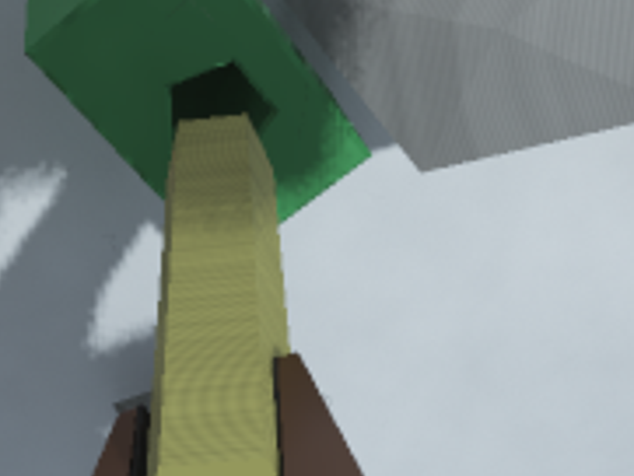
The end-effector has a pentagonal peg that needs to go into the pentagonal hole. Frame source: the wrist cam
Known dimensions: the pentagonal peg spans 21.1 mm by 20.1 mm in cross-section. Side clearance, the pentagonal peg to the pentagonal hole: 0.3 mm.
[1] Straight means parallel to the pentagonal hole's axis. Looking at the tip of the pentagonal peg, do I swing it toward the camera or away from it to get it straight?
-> Away
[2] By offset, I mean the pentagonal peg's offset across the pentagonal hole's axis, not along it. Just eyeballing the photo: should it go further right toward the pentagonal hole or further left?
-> It should go further right.
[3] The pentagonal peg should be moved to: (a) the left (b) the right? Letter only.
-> b
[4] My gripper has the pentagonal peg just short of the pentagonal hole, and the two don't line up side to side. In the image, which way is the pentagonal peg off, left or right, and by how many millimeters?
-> Left, 2.9 mm
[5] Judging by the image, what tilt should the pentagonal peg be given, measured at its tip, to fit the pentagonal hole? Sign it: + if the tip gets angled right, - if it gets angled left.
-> -9°
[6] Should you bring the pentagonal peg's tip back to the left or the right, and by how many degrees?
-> The left, 9°
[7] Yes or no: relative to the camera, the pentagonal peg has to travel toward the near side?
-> Yes
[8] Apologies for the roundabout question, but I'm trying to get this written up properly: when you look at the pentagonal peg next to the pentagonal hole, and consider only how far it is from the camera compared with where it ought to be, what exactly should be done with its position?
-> Move it closer to the camera
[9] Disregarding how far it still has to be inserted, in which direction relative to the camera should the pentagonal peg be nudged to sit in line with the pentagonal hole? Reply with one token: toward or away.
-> toward
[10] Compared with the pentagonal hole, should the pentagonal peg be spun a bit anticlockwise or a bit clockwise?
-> anticlockwise
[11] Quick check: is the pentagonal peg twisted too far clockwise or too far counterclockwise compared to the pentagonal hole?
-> clockwise
